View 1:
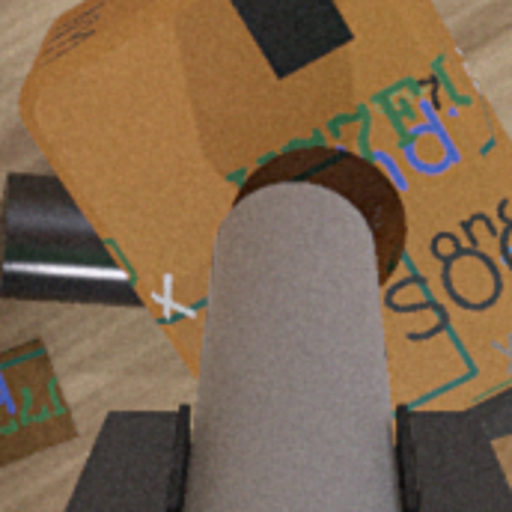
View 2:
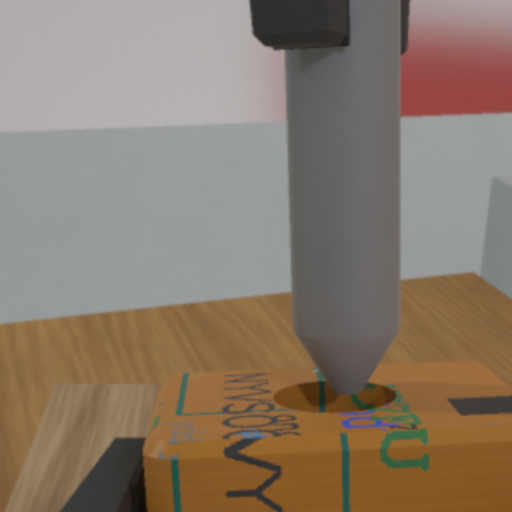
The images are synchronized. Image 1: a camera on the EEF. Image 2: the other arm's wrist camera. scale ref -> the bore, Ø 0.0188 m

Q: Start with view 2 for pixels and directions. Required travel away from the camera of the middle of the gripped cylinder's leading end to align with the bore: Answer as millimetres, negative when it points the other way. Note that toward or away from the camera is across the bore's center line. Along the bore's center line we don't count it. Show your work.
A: View 2: tip at [347, 391], bore at [334, 395]
View 1: tip at [294, 222], bore at [317, 230]
Let g be the gap along the axis, d the offset away from view 2's camera, and s the offset to the right in view 2
s ≈ 1.9 mm
In view 2 it looks 0.6 mm out along the axis: 0.96 g + 0.26 d = 0.6
In view 1 it looks -2.5 mm across the axis (right is positive): -0.93 d - 0.37 s = -2.5
Solving: g = 0.1 mm, d = 1.9 mm
Final answer: -1.9
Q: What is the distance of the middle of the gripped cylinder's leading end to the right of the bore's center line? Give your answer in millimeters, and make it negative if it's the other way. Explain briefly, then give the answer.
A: Tip at [347, 391], bore at [334, 395]
Gap along the axis ≈ 0.2 mm
Pushed straight in, it lands at [347, 392]
Its miss has a component of 12.5 px to the right
Scale that way ≈ 6.53 px/mm
Offset = 12.5 / 6.53 = 1.9 mm
Final answer: 1.9
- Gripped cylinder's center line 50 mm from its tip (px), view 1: [293, 459]
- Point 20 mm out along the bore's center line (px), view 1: [320, 310]
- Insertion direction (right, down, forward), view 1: [-0.02, -0.37, 0.93]
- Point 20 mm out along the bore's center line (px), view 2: [332, 263]
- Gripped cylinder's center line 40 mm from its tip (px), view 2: [343, 121]
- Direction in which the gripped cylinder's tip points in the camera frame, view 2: [0.01, 0.97, 0.25]
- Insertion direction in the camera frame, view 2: [0.01, 0.97, 0.25]
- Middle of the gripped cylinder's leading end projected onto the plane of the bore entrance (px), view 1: [294, 221]
